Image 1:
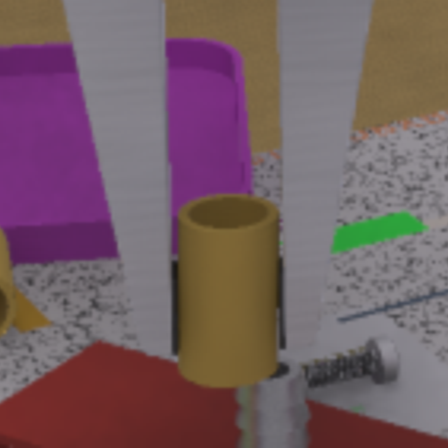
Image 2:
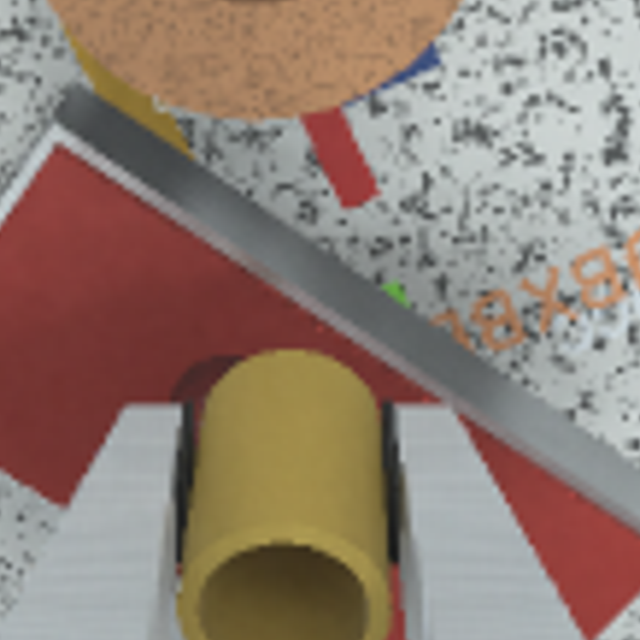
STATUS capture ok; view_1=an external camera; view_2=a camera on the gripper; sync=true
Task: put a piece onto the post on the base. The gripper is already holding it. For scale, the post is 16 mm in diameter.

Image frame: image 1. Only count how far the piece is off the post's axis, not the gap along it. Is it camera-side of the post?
Yes.

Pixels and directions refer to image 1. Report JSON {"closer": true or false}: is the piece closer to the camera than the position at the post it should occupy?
{"closer": true}

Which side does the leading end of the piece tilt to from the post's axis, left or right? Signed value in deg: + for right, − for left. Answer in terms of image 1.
-1.2
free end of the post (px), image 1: (271, 370)
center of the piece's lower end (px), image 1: (228, 366)
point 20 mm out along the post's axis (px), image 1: (269, 284)
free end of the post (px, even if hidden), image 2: (220, 494)
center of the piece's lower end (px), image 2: (291, 428)
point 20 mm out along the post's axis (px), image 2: (213, 587)
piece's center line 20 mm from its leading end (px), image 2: (287, 528)
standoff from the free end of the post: 8.9 mm
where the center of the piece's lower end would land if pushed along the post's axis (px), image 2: (291, 391)
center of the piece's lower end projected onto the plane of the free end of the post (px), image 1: (229, 405)
